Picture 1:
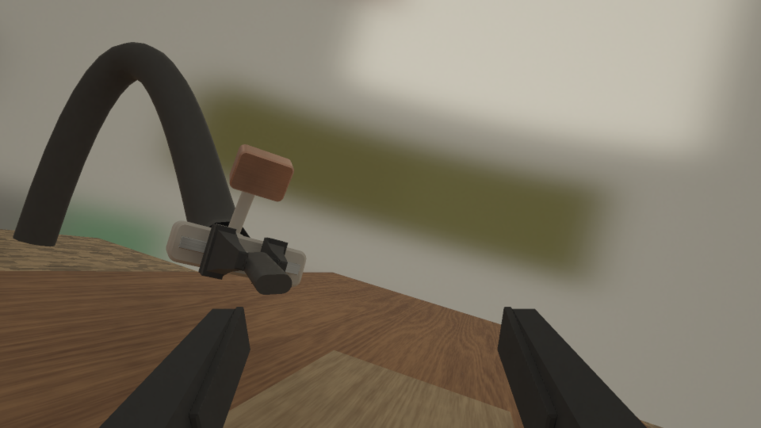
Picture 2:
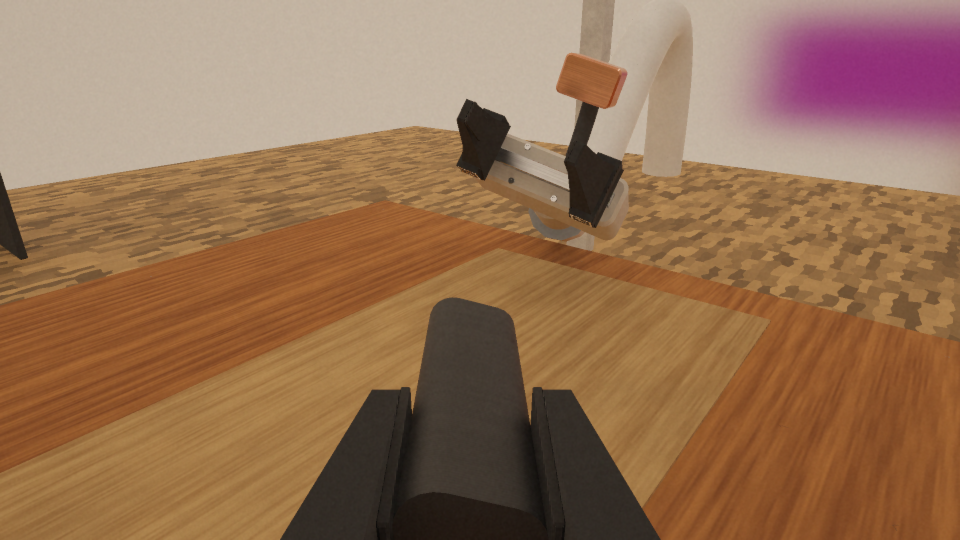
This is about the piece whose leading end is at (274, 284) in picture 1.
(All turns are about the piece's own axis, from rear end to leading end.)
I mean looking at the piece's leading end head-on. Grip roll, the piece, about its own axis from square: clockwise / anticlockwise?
anticlockwise
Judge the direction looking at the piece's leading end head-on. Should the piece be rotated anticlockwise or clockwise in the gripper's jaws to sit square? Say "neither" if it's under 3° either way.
clockwise
